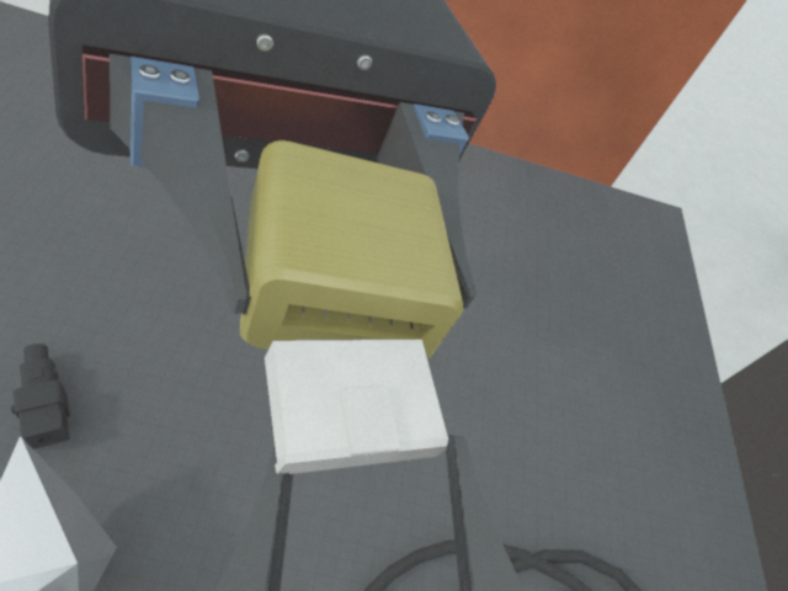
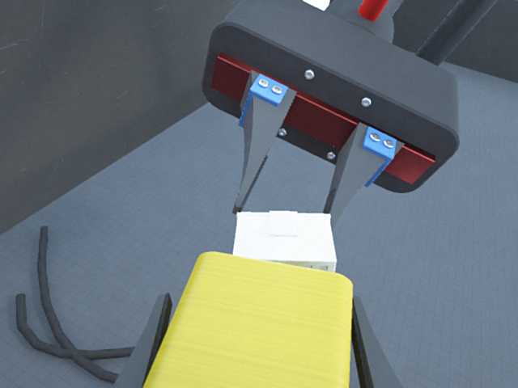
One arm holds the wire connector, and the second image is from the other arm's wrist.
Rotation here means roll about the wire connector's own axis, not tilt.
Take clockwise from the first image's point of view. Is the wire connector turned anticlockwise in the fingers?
No

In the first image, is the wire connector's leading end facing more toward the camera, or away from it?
Away

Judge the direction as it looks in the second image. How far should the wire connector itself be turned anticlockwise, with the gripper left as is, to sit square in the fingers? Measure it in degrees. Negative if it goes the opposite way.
-22

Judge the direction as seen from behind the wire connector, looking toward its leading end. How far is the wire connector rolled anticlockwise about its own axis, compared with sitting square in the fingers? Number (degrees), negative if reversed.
-22
